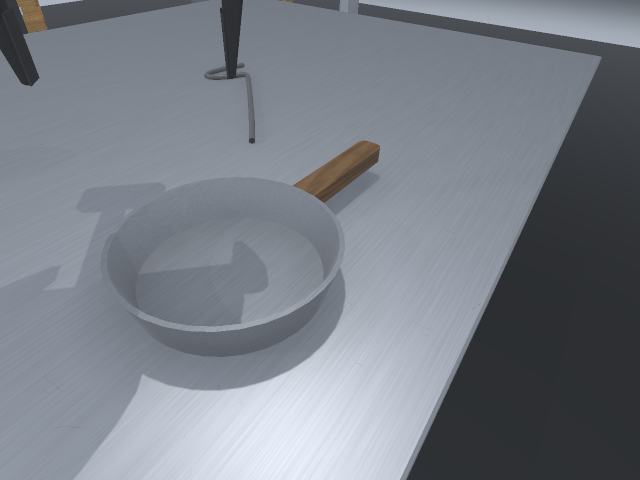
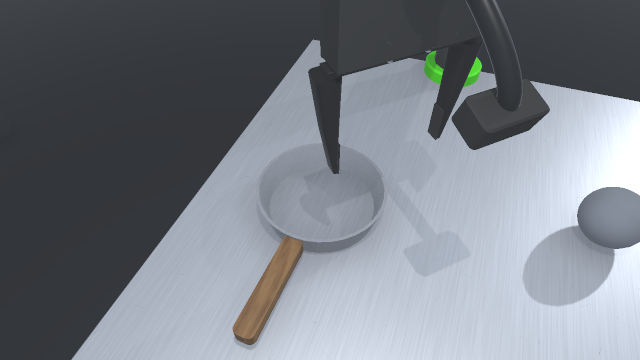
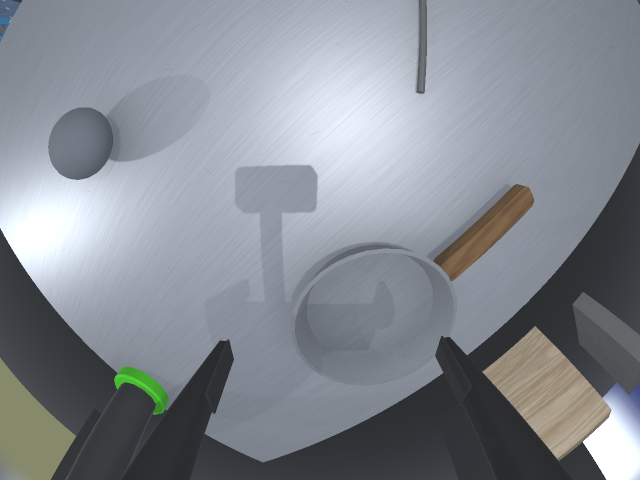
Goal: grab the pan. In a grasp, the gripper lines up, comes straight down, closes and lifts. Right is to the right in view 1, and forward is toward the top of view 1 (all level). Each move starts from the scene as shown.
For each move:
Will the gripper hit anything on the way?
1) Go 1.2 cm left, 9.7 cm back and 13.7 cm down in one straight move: Yes.
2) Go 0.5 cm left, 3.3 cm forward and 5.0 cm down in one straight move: No.
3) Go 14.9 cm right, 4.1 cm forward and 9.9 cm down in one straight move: Yes.
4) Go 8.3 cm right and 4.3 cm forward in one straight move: No.
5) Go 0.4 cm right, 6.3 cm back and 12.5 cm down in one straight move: Yes.
